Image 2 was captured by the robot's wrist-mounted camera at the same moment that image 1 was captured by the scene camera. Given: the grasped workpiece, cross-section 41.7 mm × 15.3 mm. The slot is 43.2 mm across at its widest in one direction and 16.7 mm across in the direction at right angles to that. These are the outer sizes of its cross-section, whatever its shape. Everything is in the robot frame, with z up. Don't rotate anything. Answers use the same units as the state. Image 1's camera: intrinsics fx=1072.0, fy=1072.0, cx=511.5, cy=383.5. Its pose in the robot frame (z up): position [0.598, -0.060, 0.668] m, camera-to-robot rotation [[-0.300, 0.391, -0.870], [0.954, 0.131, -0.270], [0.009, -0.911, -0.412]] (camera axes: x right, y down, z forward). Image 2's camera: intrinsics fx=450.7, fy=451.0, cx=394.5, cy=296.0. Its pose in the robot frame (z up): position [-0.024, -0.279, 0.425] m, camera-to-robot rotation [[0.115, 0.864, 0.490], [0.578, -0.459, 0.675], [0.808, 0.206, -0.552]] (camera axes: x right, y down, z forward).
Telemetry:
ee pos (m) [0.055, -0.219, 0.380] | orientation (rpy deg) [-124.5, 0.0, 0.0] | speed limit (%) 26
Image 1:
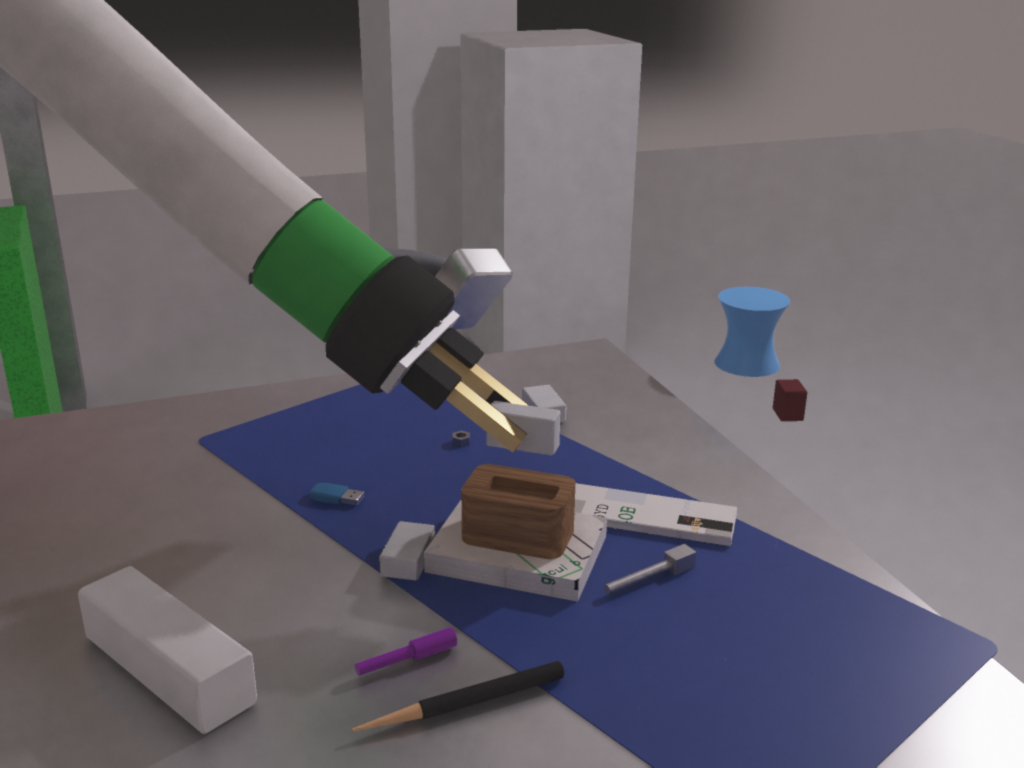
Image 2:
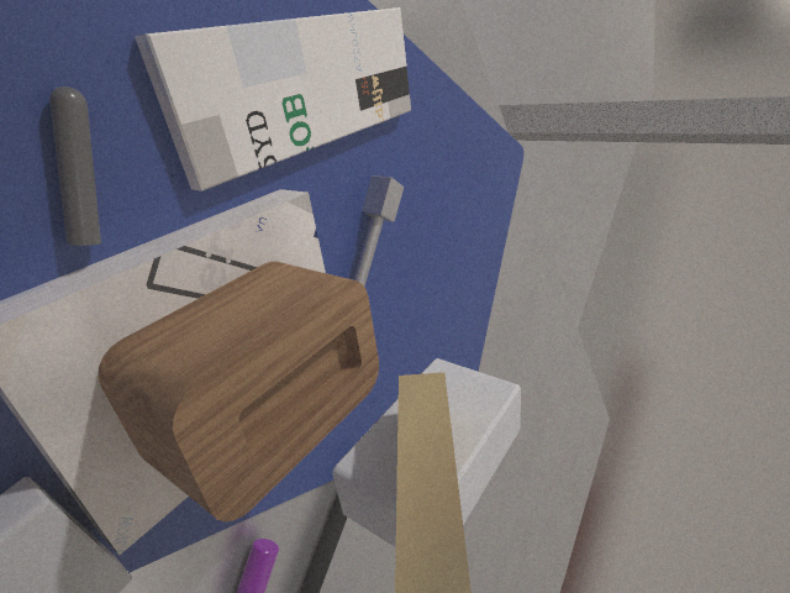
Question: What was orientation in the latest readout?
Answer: [-124.5, 0.0, 0.0]

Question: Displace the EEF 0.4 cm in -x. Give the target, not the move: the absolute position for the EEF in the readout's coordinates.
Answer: [0.051, -0.219, 0.380]
